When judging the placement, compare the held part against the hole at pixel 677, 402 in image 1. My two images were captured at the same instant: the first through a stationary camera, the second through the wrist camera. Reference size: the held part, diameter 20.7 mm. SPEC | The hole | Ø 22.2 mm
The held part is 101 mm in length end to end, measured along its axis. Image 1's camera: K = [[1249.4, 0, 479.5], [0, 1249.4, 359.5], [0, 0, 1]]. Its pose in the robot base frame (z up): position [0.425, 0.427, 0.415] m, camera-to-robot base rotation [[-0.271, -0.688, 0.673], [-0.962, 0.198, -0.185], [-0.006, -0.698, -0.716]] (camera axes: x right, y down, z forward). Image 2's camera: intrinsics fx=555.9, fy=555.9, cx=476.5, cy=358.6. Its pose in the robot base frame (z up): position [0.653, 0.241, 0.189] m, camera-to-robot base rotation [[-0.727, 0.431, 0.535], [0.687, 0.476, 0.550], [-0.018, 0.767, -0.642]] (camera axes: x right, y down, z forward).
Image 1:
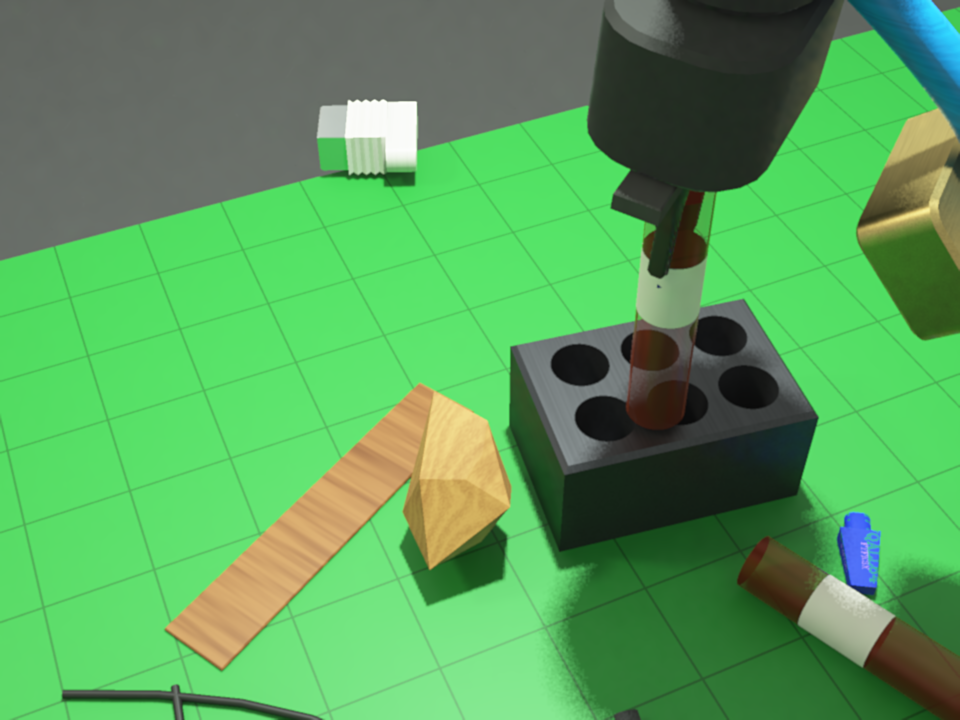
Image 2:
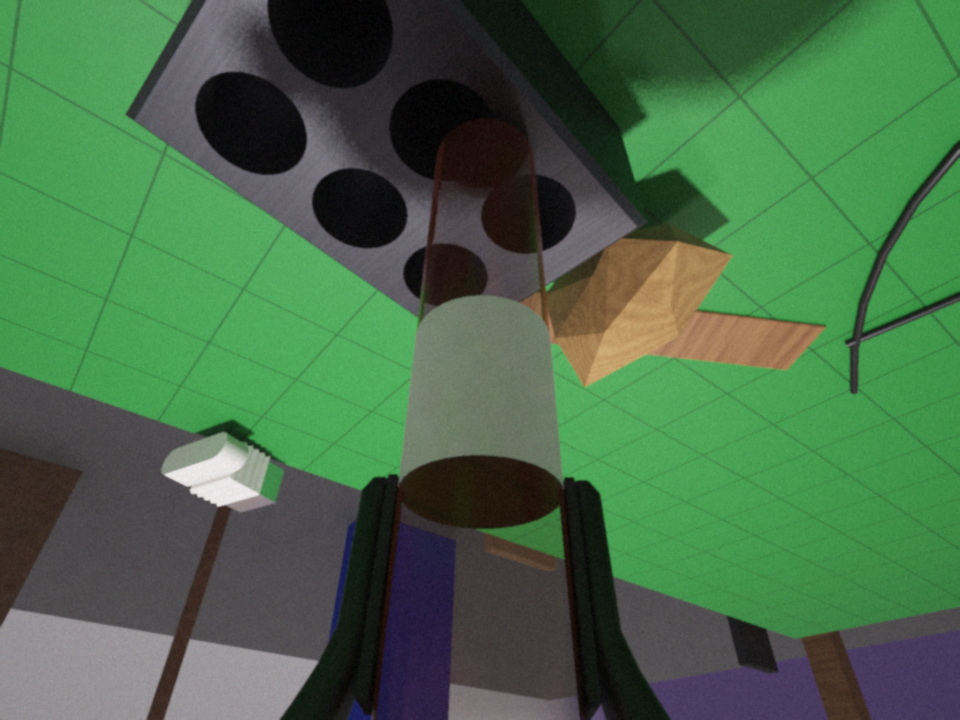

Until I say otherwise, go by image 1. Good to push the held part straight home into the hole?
No. Shift the held part 7.6 mm to the right and 7.1 mm away from the viewer. Then slide it straight in.
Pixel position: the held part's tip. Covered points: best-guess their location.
[654, 409]
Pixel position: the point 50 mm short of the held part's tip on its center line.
[667, 307]
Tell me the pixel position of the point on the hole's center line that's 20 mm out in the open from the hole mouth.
[683, 363]
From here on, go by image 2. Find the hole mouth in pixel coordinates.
[442, 133]
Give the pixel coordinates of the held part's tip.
[485, 163]
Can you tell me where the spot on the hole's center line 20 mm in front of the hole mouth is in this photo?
[436, 189]
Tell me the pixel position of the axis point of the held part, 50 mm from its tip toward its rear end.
[482, 341]
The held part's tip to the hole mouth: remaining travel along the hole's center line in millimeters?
2.0 mm
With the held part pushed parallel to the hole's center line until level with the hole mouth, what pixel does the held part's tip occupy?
[485, 158]
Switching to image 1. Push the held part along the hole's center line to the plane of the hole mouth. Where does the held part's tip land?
[654, 413]
